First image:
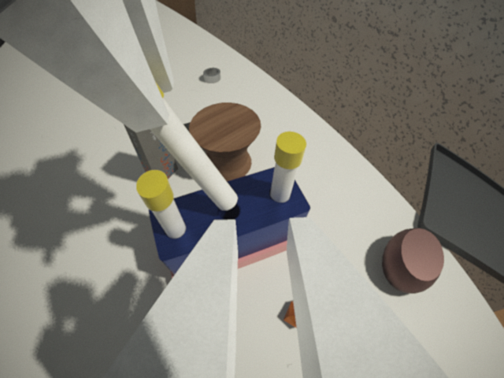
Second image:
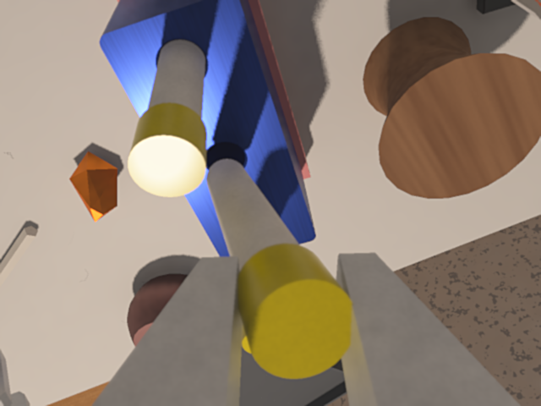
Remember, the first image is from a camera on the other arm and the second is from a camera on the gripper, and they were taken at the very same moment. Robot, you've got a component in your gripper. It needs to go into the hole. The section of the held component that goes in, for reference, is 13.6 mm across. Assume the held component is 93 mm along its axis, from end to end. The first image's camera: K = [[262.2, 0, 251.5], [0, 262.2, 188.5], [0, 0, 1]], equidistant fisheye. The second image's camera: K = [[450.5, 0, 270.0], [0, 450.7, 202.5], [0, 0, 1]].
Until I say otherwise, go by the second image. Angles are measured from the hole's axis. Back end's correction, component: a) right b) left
b
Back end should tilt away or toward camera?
away
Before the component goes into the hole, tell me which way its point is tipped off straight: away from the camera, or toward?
Away
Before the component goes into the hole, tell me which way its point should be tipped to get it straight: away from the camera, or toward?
Toward
